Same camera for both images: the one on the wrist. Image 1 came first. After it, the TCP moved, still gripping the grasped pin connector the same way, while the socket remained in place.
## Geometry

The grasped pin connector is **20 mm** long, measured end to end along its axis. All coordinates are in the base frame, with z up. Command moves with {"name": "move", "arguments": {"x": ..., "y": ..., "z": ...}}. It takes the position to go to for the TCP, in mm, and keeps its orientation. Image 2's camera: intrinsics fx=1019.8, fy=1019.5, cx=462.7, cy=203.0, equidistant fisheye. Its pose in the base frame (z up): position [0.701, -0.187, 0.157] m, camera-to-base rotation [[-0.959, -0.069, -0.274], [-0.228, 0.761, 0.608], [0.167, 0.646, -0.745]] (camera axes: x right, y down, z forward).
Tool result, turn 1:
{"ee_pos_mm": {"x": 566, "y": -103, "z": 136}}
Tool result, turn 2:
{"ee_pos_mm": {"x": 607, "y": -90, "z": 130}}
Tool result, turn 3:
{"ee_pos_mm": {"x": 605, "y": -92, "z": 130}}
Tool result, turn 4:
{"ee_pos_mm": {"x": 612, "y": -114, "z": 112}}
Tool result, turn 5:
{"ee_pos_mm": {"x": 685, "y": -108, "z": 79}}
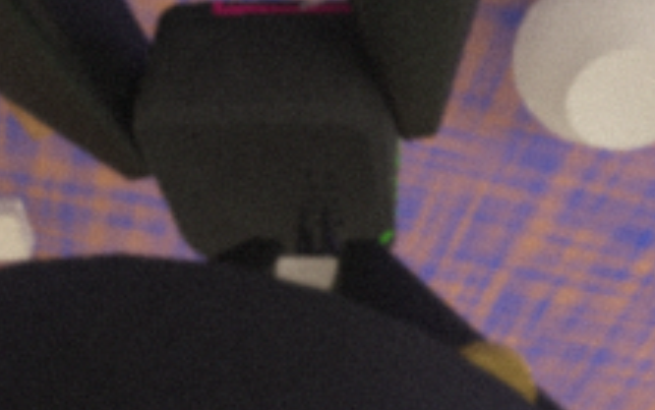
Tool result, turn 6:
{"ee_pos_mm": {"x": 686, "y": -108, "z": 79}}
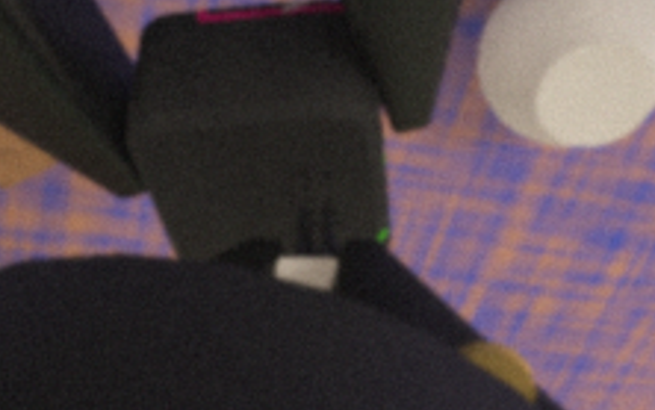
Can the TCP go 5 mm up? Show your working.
Now at {"x": 686, "y": -108, "z": 79}
Move by {"x": 0, "y": 0, "z": 5}
x: 686 + 0 = 686
y: -108 + 0 = -108
z: 79 + 5 = 84
Answer: {"name": "move", "arguments": {"x": 686, "y": -108, "z": 84}}
